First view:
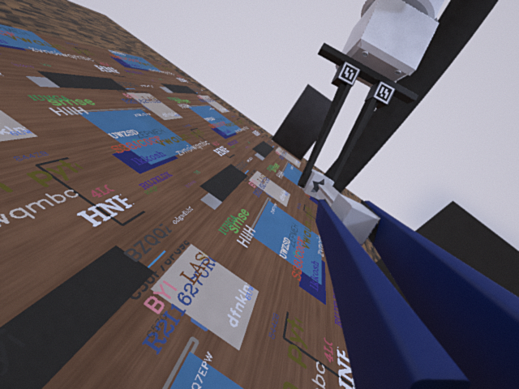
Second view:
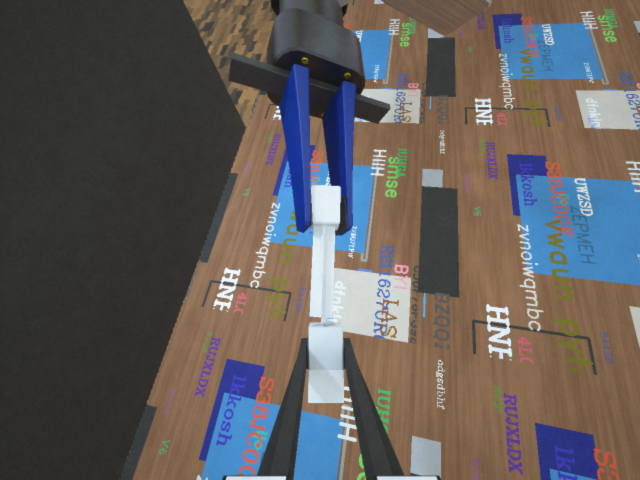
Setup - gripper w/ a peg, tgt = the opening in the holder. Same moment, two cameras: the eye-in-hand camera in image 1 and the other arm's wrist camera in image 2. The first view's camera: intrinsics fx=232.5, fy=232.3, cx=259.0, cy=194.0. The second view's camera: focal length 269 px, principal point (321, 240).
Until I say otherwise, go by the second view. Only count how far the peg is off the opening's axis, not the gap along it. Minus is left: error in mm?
-2.8 mm
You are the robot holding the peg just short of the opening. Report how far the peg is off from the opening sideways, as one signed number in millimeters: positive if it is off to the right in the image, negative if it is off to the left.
-2.8 mm
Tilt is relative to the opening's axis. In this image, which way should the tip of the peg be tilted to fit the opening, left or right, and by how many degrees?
Right, 2 degrees
